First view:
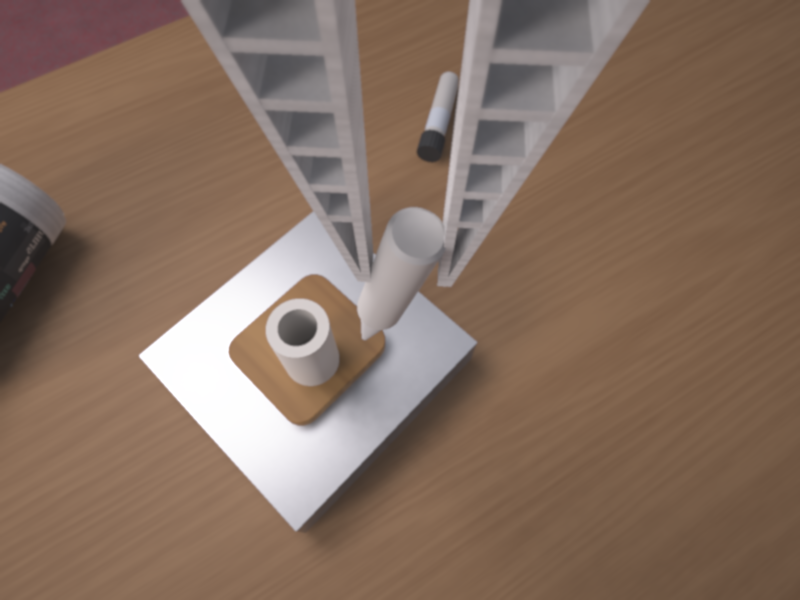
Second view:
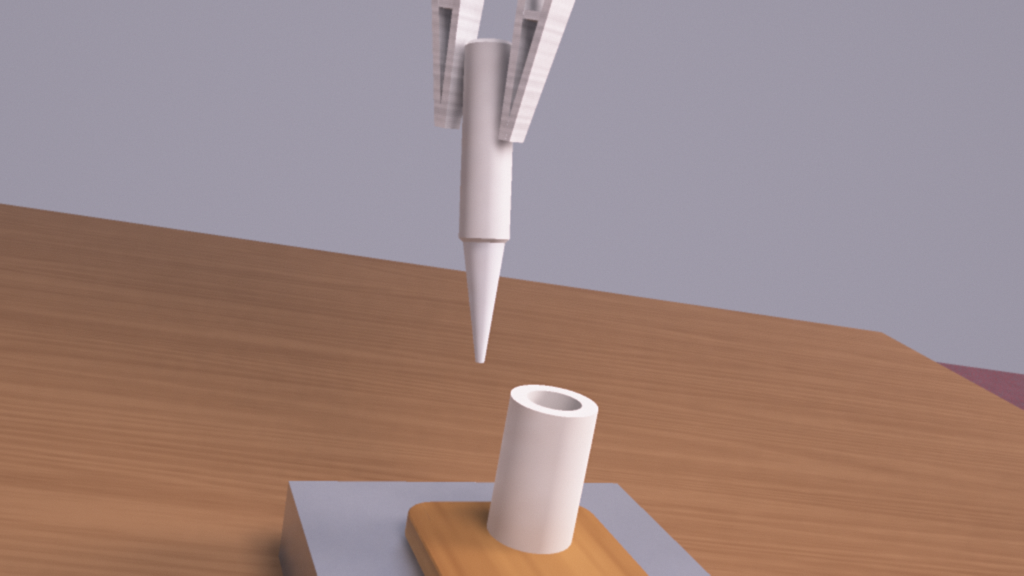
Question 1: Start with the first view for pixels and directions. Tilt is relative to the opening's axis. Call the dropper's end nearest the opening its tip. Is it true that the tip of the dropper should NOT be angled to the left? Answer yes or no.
yes
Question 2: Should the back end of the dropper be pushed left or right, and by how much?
Left, 9°
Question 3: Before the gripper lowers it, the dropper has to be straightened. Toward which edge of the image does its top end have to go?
Left
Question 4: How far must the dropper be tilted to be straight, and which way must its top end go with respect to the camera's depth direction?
9 degrees, top end away from the camera
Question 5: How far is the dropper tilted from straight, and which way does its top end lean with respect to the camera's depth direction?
9 degrees, top end toward the camera
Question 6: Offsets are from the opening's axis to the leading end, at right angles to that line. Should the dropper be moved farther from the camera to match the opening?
Yes
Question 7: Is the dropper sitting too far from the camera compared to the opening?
No
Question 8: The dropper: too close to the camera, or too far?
Too close
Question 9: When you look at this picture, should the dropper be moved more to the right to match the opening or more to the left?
left
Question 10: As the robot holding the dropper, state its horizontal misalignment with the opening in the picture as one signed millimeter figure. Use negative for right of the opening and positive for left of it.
-19.8 mm
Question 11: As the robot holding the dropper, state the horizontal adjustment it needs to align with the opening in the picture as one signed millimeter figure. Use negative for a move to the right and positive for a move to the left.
+19.8 mm
